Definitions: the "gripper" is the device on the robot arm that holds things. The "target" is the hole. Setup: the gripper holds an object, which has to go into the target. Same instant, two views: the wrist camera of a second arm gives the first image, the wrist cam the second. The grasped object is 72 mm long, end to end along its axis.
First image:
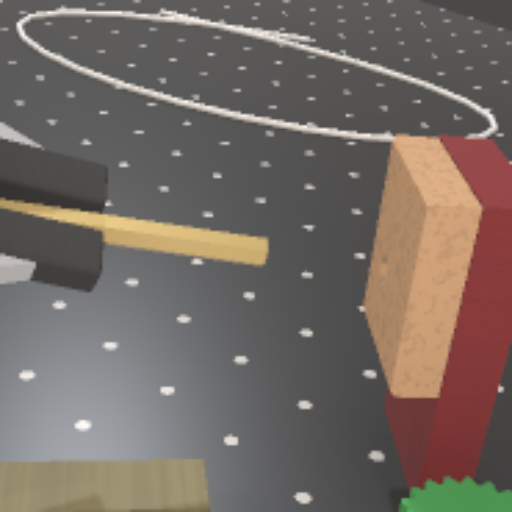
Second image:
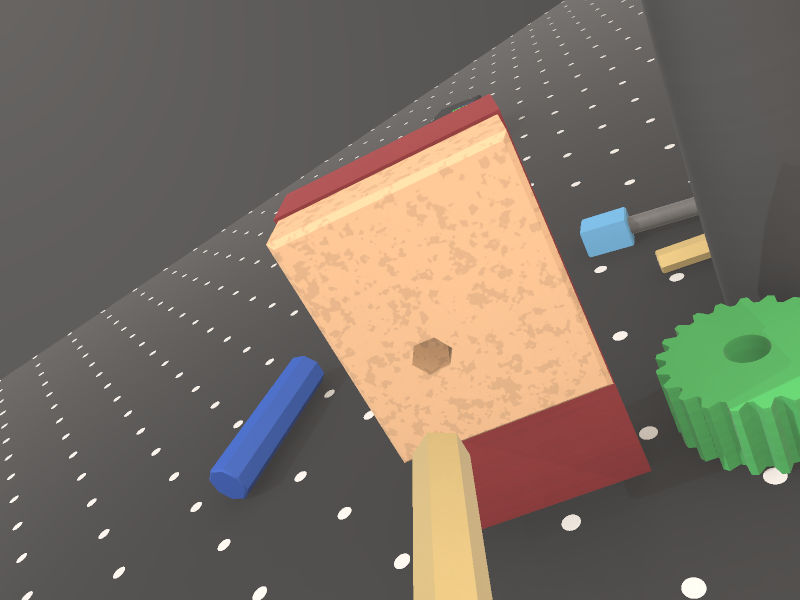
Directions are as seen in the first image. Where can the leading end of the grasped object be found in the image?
[264, 252]
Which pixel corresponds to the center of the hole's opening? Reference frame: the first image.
[383, 270]
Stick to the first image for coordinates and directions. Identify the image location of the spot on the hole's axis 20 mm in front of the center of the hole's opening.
[297, 265]
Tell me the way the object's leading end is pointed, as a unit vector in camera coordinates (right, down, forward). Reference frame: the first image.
[0.95, 0.12, 0.28]
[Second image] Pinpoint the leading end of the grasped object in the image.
[441, 452]
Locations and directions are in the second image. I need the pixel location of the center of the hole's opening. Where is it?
[432, 356]
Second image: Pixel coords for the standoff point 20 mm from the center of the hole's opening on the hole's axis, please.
[436, 438]
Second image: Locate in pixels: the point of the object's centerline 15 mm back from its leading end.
[448, 539]
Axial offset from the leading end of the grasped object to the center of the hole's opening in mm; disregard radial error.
27.9 mm
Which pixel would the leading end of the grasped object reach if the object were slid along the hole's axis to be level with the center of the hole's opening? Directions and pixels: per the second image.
[433, 332]
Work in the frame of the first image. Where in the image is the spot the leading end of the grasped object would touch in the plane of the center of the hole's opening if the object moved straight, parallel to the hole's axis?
[388, 259]
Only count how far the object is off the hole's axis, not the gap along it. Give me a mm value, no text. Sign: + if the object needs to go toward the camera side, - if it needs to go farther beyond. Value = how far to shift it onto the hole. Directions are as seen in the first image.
-3.6
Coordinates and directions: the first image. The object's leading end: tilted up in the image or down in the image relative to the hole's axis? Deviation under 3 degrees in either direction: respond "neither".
Down
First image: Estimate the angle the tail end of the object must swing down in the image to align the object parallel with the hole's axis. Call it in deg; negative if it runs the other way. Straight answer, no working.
5
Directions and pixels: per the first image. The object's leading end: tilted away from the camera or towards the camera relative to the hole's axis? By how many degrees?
6 degrees away
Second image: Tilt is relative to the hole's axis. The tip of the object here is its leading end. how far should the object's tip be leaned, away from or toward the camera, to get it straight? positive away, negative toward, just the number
-8°
